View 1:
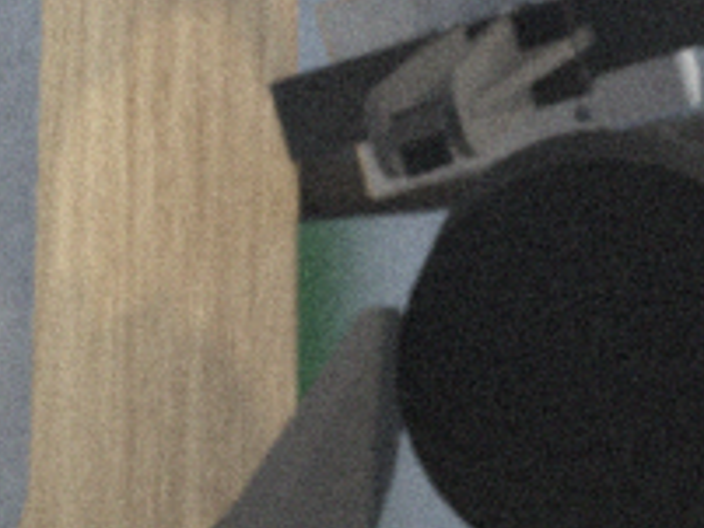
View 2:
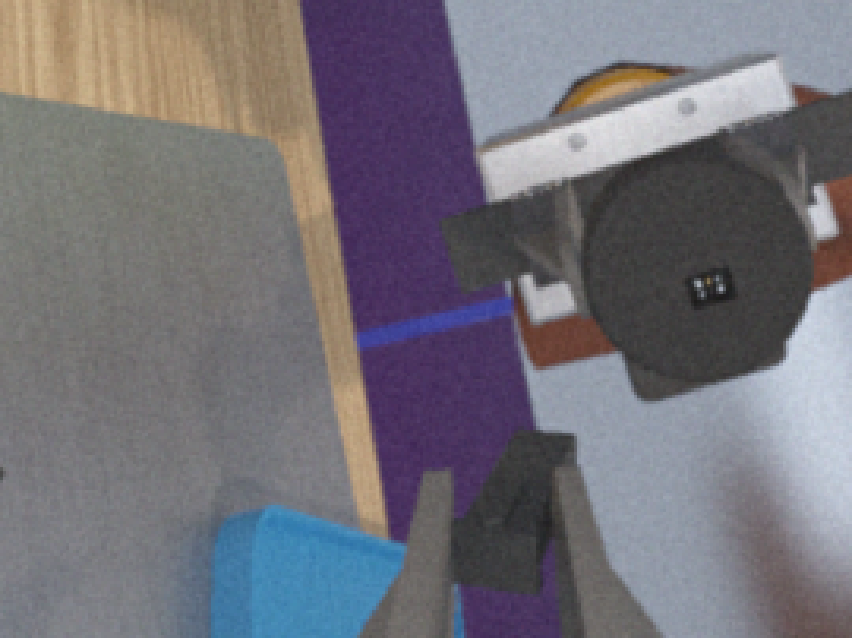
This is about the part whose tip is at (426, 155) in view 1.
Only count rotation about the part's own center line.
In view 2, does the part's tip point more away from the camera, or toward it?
away
